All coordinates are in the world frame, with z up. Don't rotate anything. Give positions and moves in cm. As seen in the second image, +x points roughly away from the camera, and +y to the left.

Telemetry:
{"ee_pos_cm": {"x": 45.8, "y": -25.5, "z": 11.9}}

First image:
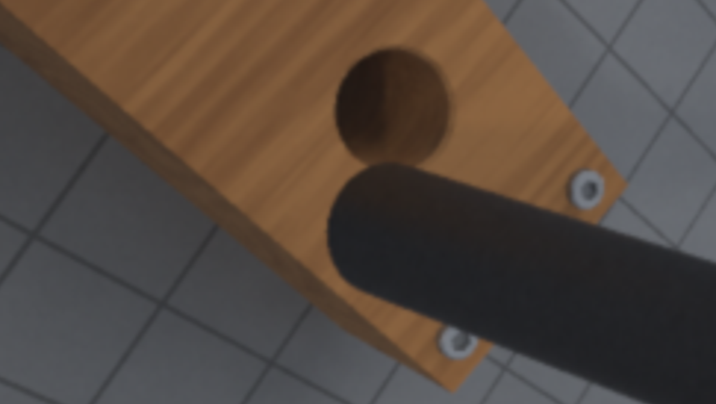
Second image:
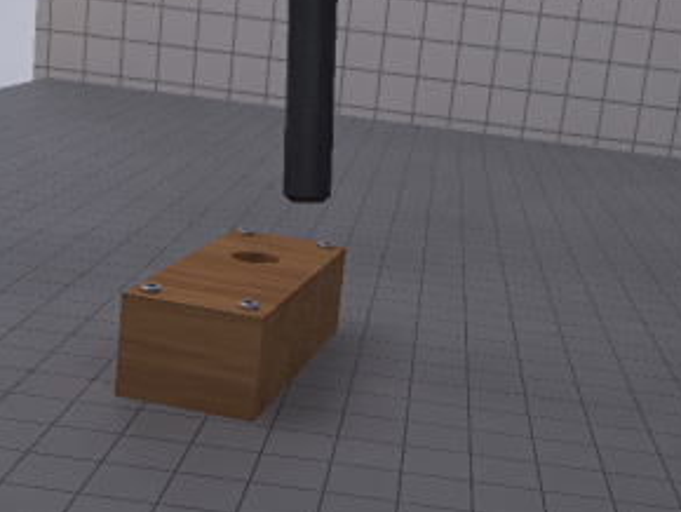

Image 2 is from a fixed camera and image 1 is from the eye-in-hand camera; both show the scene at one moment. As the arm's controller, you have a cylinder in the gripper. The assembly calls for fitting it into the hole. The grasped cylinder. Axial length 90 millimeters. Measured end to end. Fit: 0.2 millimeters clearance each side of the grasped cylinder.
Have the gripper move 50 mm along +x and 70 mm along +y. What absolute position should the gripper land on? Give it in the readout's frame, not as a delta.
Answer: {"x": 50.8, "y": -18.5, "z": 11.9}
